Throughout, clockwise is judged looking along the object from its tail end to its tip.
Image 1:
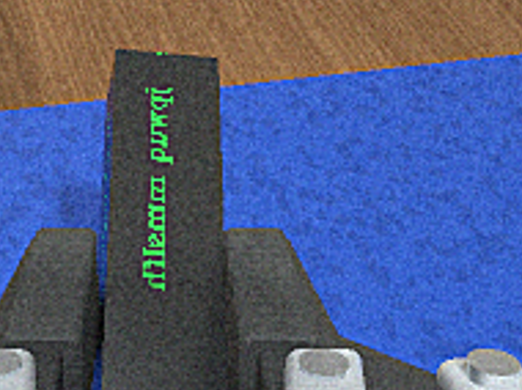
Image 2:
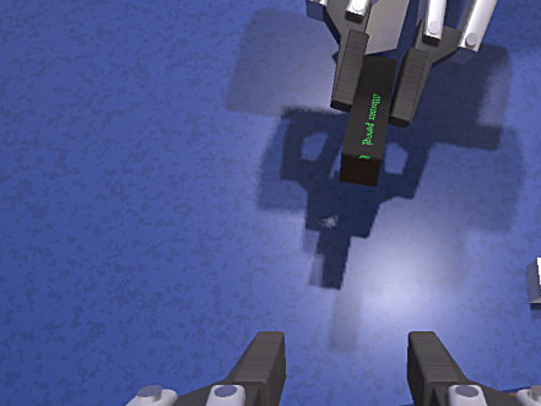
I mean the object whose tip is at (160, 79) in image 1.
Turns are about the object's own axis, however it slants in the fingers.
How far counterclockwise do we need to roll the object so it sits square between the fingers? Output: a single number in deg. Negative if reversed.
8
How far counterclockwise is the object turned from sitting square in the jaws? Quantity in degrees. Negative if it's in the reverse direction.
-8
